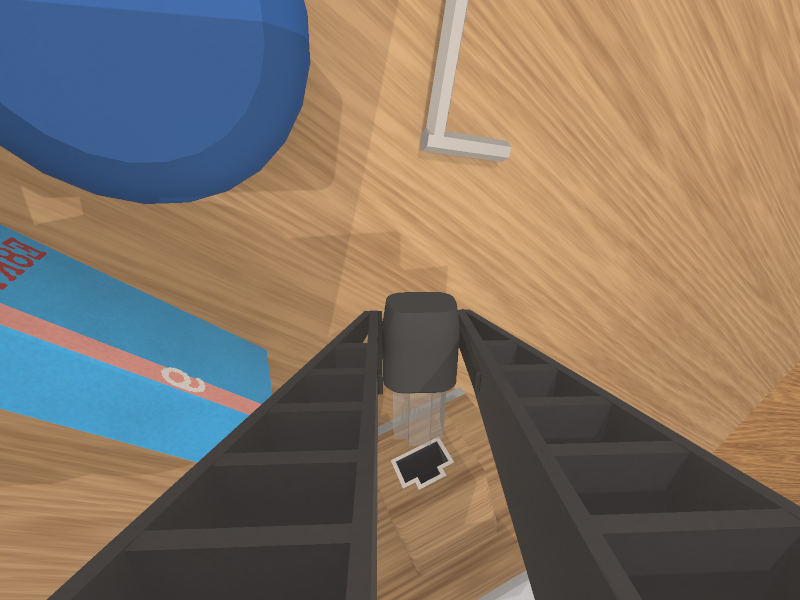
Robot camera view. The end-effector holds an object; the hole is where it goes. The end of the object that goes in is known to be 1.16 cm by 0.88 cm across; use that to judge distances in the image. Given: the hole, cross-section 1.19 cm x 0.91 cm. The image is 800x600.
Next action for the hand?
Tilt the object's back end 16° to the left and 5° nearer to the camera, pivoting on its tip. Turn it 18° anticlockwise, as seen from its back end. Shift the object 1.6 mm to the left and 1.1 mm nearer to the camera. Then guide it straight in.
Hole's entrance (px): (421, 461)
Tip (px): (417, 429)
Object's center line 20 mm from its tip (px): (419, 359)
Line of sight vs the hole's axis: 37°
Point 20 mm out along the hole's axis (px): (402, 407)
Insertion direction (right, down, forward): [0.25, 0.82, 0.52]
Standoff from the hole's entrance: 10.1 mm
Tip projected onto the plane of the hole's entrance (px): (426, 455)
